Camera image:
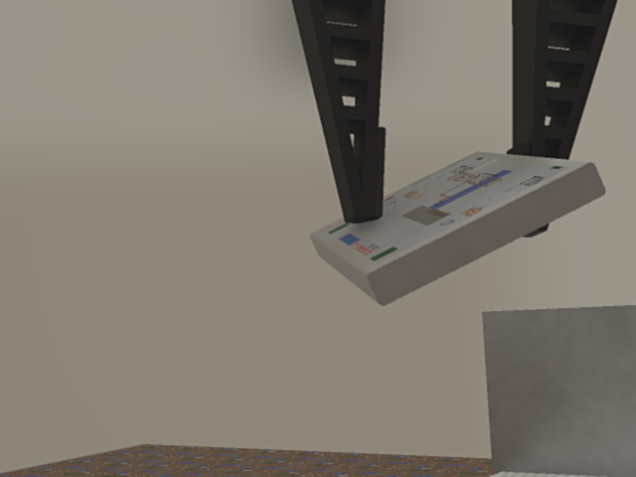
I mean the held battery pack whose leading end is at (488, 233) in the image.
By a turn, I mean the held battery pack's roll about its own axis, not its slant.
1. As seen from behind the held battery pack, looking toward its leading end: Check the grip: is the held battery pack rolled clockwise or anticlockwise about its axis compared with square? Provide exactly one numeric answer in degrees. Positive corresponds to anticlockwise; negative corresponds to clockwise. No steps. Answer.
-31
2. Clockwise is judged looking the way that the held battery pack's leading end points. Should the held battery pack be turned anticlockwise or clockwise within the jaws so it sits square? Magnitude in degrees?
Anticlockwise, 31°
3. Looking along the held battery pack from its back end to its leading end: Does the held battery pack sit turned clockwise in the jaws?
Yes
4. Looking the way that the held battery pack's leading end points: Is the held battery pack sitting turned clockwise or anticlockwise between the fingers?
Clockwise
